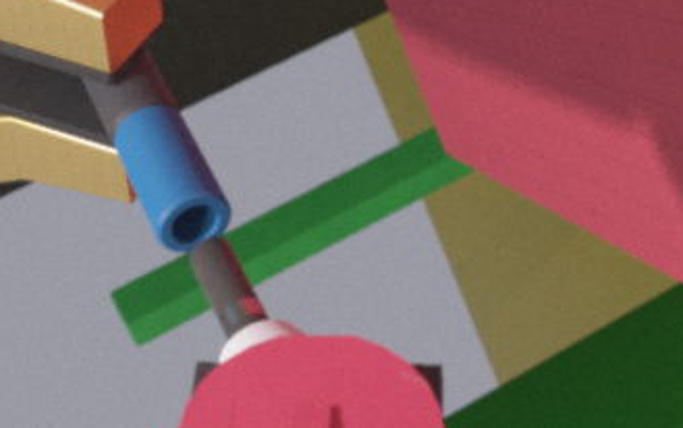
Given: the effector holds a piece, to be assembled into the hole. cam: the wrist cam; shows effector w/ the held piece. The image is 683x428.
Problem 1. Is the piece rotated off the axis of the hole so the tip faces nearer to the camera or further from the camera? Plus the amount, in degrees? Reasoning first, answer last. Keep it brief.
If it were straight, the piece would be seen about 47° from end-on
It's seen about 47° from end-on
Its rear end leans 47 - 47 = 0°
=> 0°

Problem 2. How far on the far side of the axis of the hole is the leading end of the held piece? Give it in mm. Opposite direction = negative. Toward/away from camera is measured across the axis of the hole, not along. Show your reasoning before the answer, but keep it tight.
Tip at (209, 252), hole at (195, 224)
Gap along the axis ≈ 2.4 mm
Pushed straight in, it lands at (202, 237)
Its miss has a component of 14.5 px further from the camera
Scale that way ≈ 6.64 px/mm
Offset = 14.5 / 6.64 = 2.2 mm
=> 2.2

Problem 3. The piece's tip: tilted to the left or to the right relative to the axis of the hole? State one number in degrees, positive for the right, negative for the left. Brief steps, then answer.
Tip at (209, 252)
10 mm back along its center line: (243, 319)
If it were straight, that would be at (243, 319)
The difference has a component of 0.4 px to the right
At about 10.33 px/mm, that's 0.4 / 10.33 = 0.0 mm
Its rear end leans asin(0.0 / 10) = 0° that way
=> 0

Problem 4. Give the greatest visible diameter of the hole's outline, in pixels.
50

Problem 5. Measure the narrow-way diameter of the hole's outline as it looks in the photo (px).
34

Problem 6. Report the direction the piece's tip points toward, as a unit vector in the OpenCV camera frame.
[-0.43, -0.56, 0.71]

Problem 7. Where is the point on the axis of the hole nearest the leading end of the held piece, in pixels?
(202, 239)
